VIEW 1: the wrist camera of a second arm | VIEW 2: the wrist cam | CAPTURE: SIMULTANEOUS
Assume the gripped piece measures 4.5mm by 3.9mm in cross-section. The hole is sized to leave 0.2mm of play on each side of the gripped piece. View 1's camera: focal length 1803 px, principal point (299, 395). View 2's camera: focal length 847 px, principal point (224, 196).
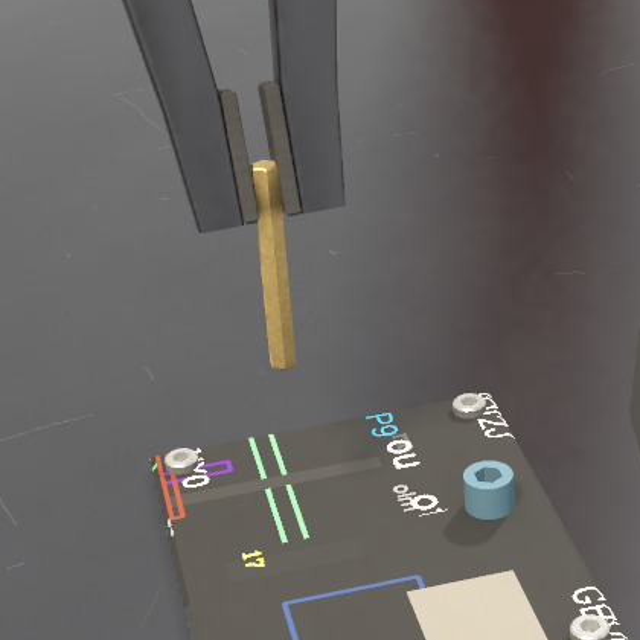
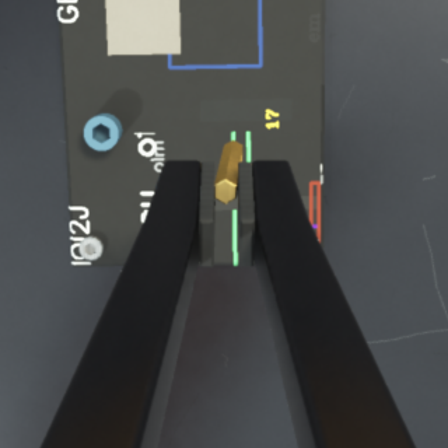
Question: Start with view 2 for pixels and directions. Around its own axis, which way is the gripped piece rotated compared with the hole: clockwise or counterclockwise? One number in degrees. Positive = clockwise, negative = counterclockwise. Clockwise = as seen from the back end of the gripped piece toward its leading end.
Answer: 1

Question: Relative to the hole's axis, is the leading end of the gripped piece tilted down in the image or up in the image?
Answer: up

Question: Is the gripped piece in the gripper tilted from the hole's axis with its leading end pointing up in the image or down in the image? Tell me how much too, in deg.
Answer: up, 4 degrees

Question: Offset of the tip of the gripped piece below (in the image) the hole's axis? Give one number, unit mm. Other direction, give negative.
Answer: -0.4

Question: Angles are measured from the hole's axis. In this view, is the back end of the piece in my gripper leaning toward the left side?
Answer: Yes

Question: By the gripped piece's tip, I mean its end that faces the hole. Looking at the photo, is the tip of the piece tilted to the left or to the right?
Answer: To the right.
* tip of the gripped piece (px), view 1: (283, 364)
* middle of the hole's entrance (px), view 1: (488, 474)
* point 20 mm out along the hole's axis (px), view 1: (482, 375)
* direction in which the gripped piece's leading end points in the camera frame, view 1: [0.08, 0.88, 0.47]
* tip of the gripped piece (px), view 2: (233, 150)
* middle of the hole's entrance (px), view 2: (101, 133)
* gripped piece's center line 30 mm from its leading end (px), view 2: (226, 185)
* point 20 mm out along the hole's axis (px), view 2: (86, 145)
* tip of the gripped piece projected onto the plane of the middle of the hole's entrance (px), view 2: (234, 132)
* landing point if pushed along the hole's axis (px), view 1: (301, 511)

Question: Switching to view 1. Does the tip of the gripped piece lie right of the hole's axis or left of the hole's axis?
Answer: left

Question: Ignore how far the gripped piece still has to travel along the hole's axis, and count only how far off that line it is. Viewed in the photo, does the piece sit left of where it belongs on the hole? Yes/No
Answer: Yes

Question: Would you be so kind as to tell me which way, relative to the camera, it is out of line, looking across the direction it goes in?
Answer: Toward the camera
